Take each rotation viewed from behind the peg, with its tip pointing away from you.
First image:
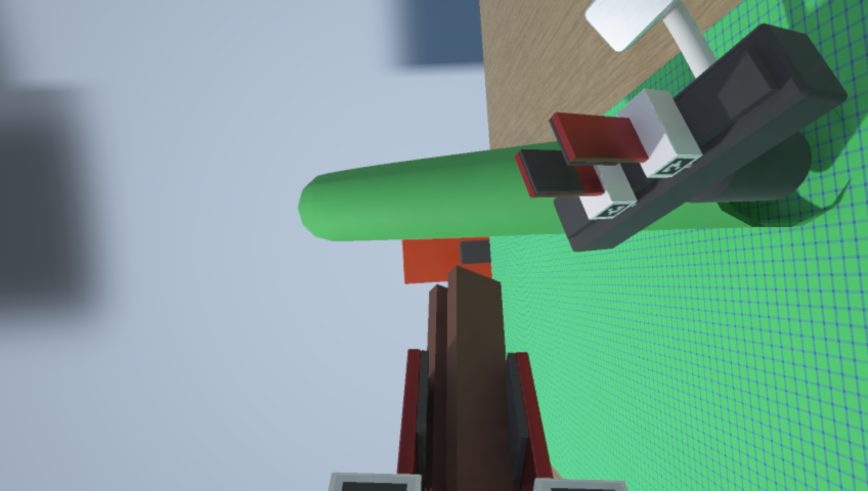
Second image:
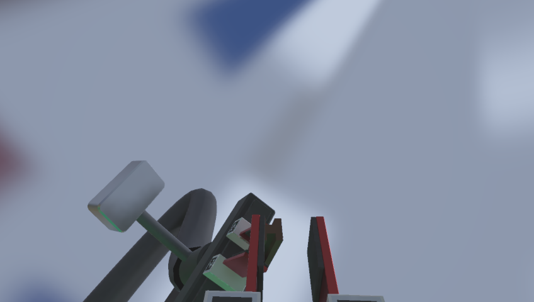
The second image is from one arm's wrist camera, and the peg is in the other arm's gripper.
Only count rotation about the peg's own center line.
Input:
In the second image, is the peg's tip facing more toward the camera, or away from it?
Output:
Toward
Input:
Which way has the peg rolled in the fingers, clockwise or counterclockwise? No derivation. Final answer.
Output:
Clockwise
